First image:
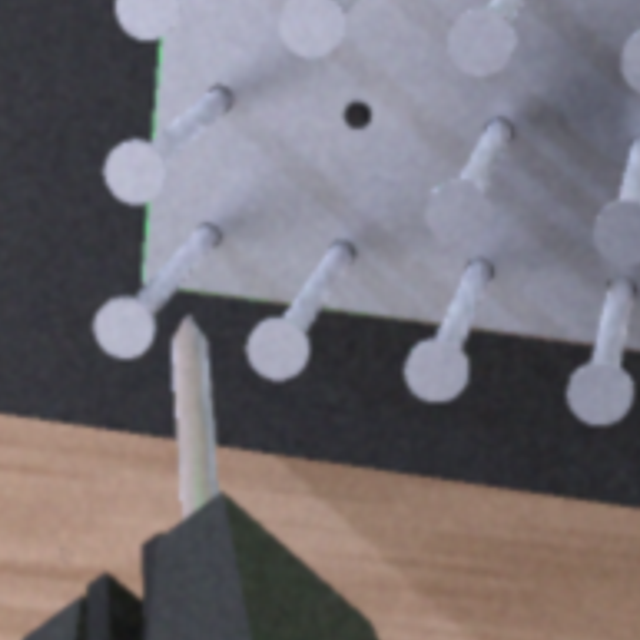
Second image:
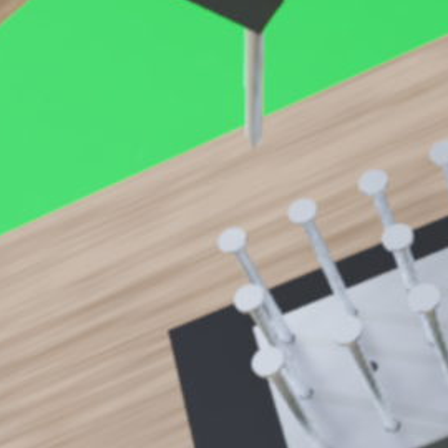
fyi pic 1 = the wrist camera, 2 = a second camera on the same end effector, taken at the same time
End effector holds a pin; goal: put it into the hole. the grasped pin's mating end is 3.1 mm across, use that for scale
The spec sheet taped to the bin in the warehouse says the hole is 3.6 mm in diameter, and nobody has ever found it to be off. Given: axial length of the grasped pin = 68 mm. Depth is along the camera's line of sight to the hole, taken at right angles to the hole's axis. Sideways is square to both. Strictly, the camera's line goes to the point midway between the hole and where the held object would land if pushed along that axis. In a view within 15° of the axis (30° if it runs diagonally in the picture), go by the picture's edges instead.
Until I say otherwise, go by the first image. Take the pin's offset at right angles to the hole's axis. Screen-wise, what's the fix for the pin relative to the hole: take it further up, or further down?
Take it further up on the screen.
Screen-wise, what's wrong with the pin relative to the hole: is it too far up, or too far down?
It's too far down on the screen.
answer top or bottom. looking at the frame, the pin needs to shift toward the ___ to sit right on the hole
top
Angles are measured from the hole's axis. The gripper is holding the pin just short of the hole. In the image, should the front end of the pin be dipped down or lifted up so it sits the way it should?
down
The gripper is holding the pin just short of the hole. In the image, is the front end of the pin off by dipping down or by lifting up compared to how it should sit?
up
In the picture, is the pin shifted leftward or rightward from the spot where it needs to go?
It's shifted leftward.
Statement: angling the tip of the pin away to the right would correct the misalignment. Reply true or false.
true
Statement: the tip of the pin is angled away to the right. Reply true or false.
false
